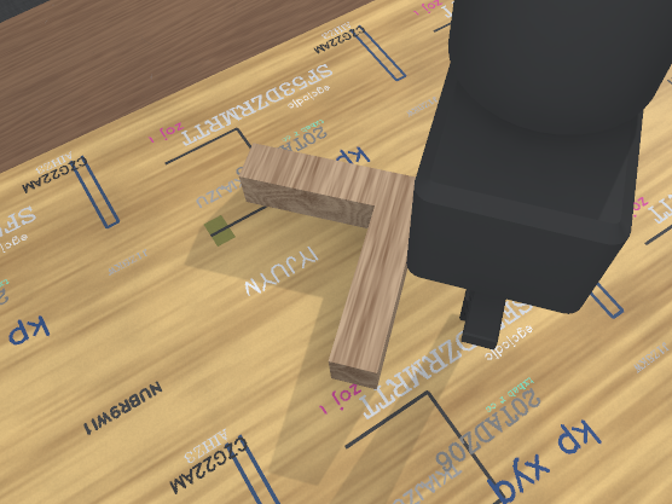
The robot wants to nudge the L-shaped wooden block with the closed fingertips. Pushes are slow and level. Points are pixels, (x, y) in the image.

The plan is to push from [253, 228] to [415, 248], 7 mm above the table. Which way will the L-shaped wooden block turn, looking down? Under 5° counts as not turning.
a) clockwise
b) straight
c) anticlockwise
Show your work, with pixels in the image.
In the image, it goes mostly right.
The center of mass is at [352, 237].
The push's line passes through the center of mass.
Pushing right, through the center of mass, slides it with almost no turn.
Answer: b
